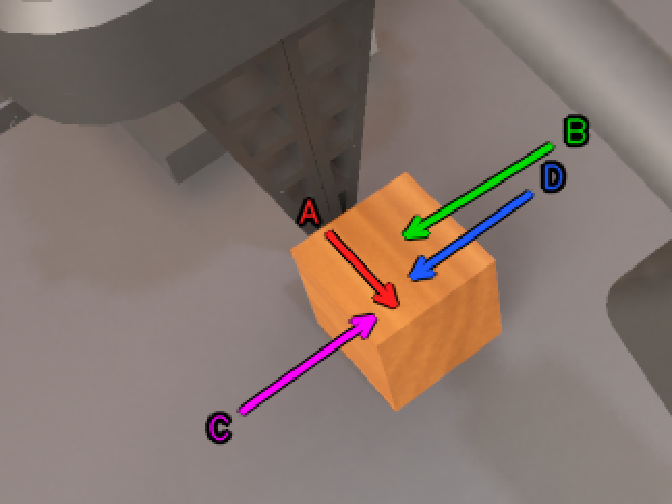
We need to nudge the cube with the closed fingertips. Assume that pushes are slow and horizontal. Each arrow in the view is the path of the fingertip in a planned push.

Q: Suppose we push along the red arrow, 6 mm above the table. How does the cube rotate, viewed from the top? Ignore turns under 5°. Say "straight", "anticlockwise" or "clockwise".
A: straight
